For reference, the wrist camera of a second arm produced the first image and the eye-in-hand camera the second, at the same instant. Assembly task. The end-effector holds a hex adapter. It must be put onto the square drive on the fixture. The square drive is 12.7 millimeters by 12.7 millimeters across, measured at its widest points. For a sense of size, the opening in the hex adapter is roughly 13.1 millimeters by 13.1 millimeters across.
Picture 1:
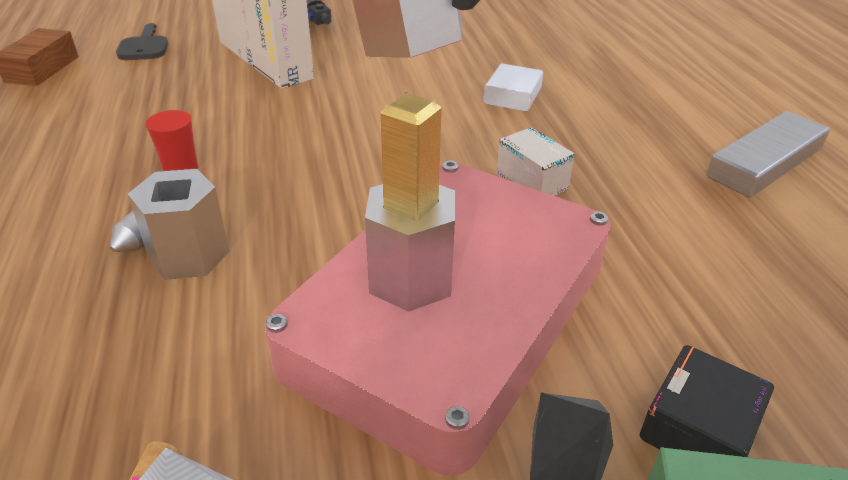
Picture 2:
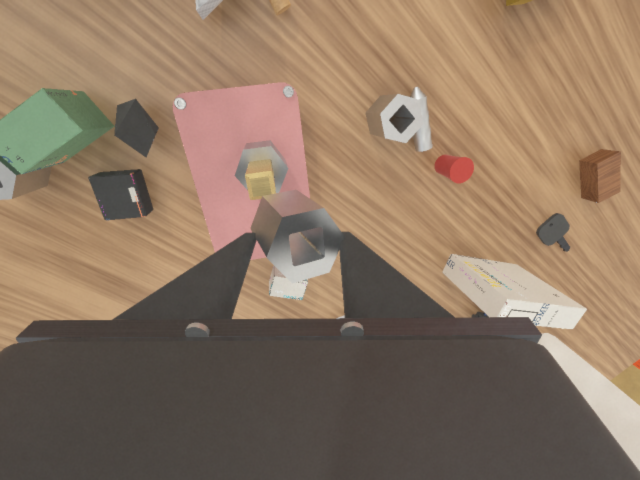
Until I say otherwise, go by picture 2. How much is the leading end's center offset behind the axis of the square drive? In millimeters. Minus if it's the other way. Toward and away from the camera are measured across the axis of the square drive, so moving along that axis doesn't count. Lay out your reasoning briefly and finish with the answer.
Picture 2: leading end at (283, 220), square drive at (260, 186)
Picture 1: leading end at (415, 40), square drive at (411, 103)
Let g be the gap along the axis, d the offset away from picture 2's camera, and s the offset to the right in picture 2
s ≈ 9.5 mm
In picture 2 it looks 14.3 mm out along the axis: 0.25 g + 0.96 d - 0.13 s = 14.3
In picture 1 it looks 17.3 mm out along the axis: 0.88 g + 0.36 d + 0.3 s = 17.3
Solving: g = 11.0 mm, d = 13.3 mm
So: 13.3

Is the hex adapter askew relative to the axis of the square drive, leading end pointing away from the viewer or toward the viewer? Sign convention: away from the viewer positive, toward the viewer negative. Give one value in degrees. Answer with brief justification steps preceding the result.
Leading end at (283, 220)
30 mm back along its center line: (306, 245)
If it were straight, that would be at (288, 249)
The difference has a component of 2.4 px toward the viewer
At about 2.44 px/mm, that's 2.4 / 2.44 = 1.0 mm
Its rear end leans asin(1.0 / 30) = 2° that way, so its leading end points away from the viewer
So: 2

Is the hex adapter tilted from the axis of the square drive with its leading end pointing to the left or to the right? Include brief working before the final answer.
Leading end at (283, 220)
30 mm back along its center line: (306, 245)
If it were straight, that would be at (288, 249)
The difference has a component of 18.6 px to the right
At about 2.71 px/mm, that's 18.6 / 2.71 = 6.9 mm
Its rear end leans asin(6.9 / 30) = 13° that way, so its leading end points to the left
So: Left

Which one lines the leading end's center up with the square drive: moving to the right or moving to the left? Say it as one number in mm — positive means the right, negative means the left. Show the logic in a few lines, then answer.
Leading end at (283, 220), square drive at (260, 186)
Gap along the axis ≈ 11.0 mm
Pushed straight on, it lands at (282, 212)
Its miss has a component of 19.9 px to the right
Scale that way ≈ 2.11 px/mm
Offset = 19.9 / 2.11 = 9.4 mm
So: -9.4
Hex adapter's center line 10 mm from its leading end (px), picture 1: (408, 4)
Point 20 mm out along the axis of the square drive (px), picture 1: (411, 32)
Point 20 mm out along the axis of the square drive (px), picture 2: (260, 199)
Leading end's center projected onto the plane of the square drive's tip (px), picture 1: (415, 76)
